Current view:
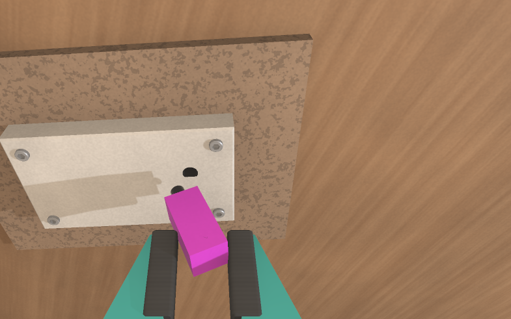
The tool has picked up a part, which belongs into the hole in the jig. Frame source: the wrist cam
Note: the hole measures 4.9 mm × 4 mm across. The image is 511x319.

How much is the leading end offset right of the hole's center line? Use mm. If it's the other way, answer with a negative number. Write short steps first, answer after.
Leading end at [177, 190], hole at [190, 173]
Gap along the axis ≈ 5.1 mm
Pushed straight in, it lands at [177, 179]
Its miss has a component of 12.2 px left
Scale that way ≈ 3.13 px/mm
Offset = 12.2 / 3.13 = 3.9 mm
Answer: -3.9
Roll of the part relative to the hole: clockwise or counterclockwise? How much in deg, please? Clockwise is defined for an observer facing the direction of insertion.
2 degrees counterclockwise
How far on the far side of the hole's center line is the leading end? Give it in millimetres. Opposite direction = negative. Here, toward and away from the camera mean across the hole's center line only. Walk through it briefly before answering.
Leading end at [177, 190], hole at [190, 173]
Gap along the axis ≈ 5.1 mm
Pushed straight in, it lands at [177, 179]
Its miss has a component of 6.8 px away from the camera
Scale that way ≈ 2.32 px/mm
Offset = 6.8 / 2.32 = 2.9 mm
Answer: 2.9
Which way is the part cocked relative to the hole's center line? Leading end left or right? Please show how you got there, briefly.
Leading end at [177, 190]
20 mm back along its center line: [200, 239]
If it were straight, that would be at [173, 242]
The difference has a component of 26.7 px right
At about 3.7 px/mm, that's 26.7 / 3.7 = 7.2 mm
Its rear end leans asin(7.2 / 20) = 21° that way, so its leading end points left
Answer: Left
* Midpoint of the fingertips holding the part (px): [202, 236]
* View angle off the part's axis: 47 degrees
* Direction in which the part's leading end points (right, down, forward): [-0.37, -0.61, 0.70]
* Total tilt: 21 degrees
